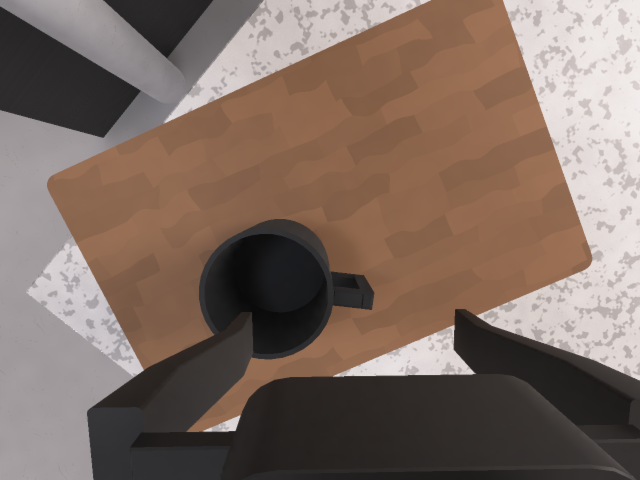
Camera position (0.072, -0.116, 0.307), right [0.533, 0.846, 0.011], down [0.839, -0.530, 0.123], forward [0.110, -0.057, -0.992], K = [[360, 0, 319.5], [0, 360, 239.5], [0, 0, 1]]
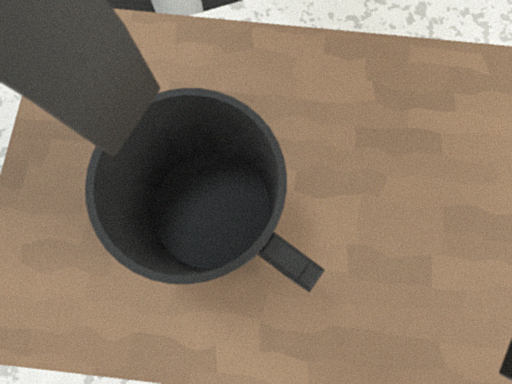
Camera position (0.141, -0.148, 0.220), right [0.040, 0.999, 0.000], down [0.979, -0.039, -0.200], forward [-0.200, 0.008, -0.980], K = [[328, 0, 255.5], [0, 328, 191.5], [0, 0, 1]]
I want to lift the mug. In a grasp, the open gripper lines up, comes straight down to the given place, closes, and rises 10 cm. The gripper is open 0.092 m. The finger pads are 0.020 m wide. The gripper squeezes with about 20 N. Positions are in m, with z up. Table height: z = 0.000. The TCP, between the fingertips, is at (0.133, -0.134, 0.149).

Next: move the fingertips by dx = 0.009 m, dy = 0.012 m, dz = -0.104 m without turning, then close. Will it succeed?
Yes

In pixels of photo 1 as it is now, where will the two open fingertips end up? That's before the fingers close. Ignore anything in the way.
(297, 281) and (421, 279)
